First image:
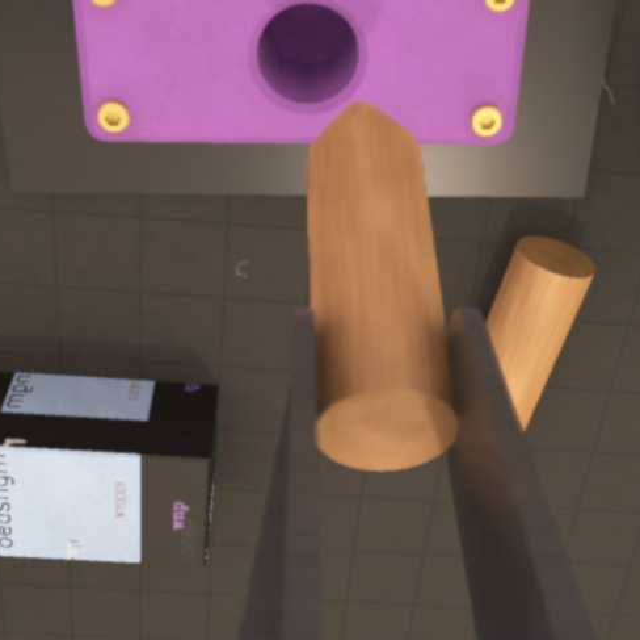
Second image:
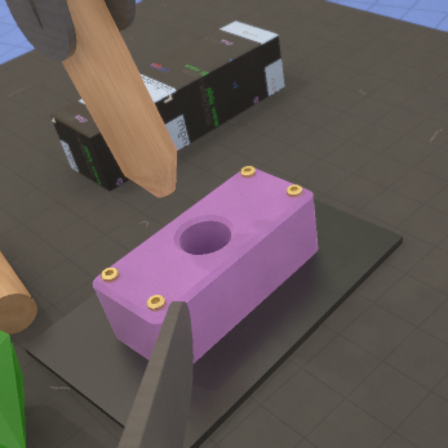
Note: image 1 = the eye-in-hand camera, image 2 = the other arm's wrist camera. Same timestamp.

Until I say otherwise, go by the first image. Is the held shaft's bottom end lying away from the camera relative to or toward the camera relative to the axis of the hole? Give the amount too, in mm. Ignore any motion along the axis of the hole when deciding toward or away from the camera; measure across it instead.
away, 3.3 mm
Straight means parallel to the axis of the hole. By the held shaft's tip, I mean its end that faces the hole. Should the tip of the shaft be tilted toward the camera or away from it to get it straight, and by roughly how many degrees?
Away from the camera, 18°
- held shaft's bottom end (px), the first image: (360, 117)
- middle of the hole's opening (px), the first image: (308, 57)
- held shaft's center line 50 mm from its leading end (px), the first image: (382, 377)
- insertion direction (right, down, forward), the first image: [-0.01, -0.53, 0.85]
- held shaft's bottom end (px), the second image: (166, 192)
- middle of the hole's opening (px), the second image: (204, 234)
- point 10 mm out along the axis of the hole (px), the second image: (197, 209)
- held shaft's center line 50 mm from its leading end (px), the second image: (78, 24)
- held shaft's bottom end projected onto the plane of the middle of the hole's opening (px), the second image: (181, 244)
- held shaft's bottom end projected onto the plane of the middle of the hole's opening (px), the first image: (354, 72)
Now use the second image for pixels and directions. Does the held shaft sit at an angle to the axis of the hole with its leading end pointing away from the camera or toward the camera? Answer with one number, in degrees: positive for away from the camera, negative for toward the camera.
-14
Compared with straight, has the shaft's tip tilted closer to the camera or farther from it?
Closer to the camera.
